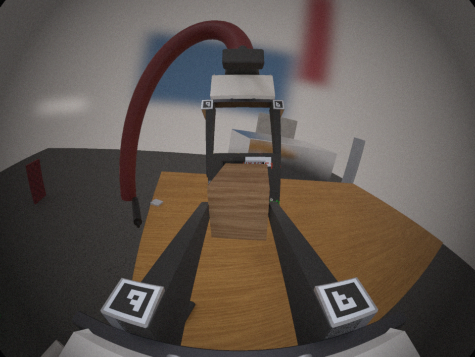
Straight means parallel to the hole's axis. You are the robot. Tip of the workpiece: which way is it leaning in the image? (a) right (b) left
a
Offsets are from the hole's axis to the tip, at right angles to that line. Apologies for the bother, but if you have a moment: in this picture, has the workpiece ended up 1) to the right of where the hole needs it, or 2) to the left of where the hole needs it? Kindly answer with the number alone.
1
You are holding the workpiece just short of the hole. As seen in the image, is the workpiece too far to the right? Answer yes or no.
Yes
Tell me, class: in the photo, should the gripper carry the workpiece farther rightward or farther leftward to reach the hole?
It should carry it farther leftward.
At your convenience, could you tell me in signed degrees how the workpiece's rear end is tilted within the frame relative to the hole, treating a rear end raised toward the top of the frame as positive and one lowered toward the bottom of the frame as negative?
-9°
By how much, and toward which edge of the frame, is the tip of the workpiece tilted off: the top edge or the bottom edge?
9° toward the top edge
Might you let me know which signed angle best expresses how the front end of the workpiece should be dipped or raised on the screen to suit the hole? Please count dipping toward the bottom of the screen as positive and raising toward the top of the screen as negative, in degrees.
+9°
